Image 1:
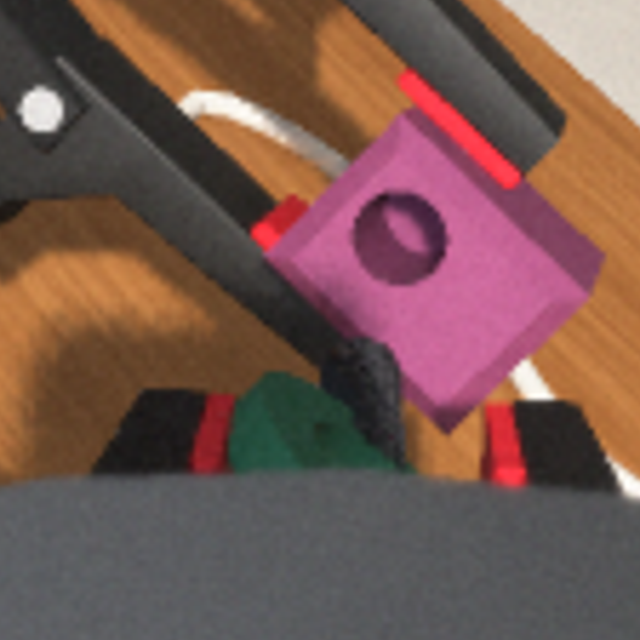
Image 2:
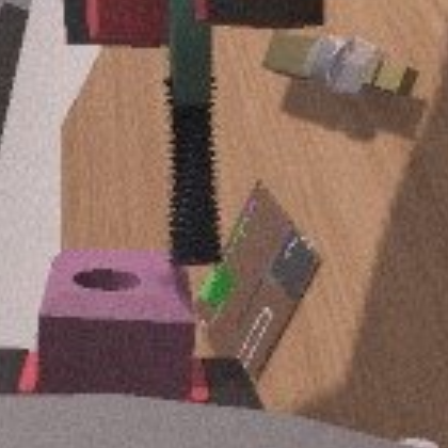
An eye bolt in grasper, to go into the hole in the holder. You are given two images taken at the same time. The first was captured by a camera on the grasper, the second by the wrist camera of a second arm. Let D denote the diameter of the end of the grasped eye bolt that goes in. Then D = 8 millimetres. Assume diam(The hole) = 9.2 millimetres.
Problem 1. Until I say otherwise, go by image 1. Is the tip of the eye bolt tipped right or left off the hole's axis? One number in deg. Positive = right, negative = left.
-11
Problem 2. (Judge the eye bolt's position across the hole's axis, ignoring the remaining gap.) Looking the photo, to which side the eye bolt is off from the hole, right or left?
Left
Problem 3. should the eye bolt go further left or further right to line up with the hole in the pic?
further right
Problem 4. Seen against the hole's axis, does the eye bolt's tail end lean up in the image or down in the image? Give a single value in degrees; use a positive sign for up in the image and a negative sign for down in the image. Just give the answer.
-4
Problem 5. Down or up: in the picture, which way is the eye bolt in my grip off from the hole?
down
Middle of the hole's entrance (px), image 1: (399, 238)
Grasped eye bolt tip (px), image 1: (360, 375)
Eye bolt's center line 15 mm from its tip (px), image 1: (359, 426)
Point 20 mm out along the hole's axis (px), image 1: (357, 276)
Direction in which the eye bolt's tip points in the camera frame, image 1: [0.02, -0.05, 1.00]
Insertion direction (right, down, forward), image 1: [0.20, 0.02, 0.98]
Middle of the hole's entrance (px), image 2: (106, 279)
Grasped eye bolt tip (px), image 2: (195, 262)
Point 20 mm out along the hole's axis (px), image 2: (113, 130)
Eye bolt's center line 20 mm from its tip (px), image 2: (191, 117)
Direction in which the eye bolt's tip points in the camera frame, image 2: [0.03, 1.00, -0.05]
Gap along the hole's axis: 0.9 mm
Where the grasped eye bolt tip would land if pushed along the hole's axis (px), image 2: (195, 268)
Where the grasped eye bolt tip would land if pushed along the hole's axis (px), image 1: (362, 373)
